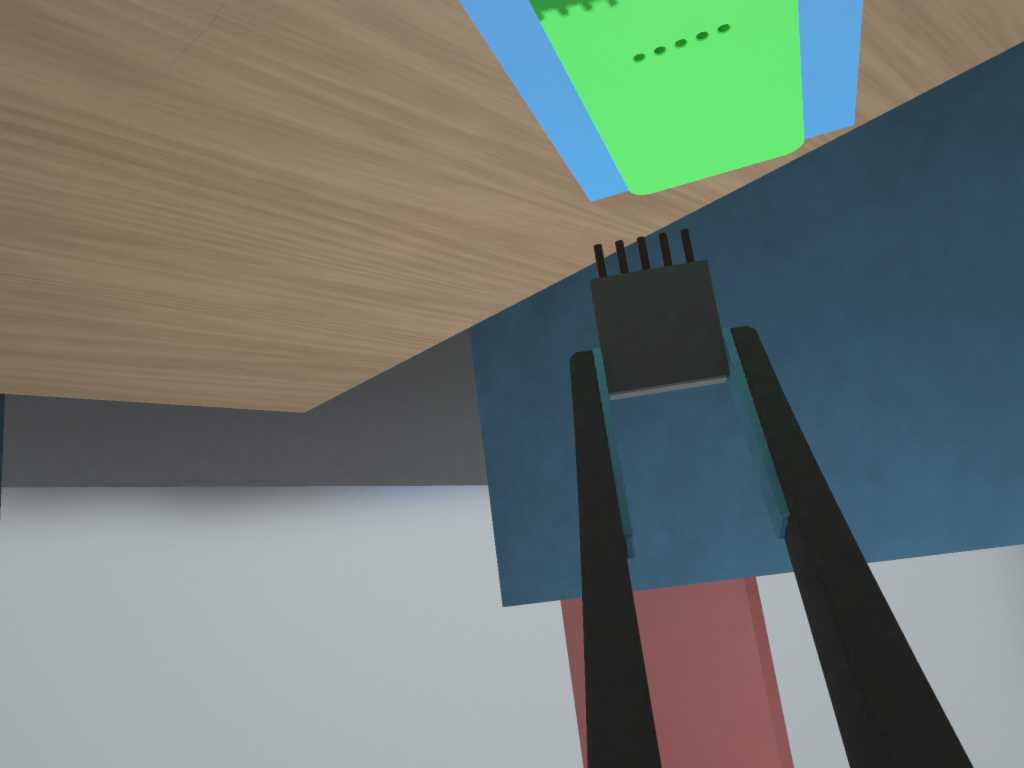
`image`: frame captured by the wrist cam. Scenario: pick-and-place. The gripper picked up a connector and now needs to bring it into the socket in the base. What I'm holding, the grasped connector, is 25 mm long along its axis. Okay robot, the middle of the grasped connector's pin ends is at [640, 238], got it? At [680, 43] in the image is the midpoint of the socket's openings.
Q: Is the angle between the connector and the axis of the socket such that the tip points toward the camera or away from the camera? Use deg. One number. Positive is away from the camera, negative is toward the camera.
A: -2

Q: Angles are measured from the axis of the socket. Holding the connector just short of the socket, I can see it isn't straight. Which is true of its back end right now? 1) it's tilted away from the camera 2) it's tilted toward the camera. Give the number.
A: 1

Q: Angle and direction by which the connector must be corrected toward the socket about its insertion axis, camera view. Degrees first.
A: 14° counterclockwise

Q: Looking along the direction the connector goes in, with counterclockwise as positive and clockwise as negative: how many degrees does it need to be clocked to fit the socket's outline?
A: 14°

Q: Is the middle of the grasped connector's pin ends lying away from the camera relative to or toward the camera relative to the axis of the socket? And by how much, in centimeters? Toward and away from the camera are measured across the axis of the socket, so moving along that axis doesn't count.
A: Away, 0.27 cm

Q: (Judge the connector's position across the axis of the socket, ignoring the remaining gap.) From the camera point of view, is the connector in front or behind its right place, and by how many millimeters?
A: Behind, 2.7 mm
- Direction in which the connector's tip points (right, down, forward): [-0.13, -0.97, 0.22]

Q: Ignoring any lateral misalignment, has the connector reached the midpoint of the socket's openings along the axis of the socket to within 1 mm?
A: No
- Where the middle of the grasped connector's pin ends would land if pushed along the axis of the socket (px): [610, 74]
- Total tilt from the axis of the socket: 2°
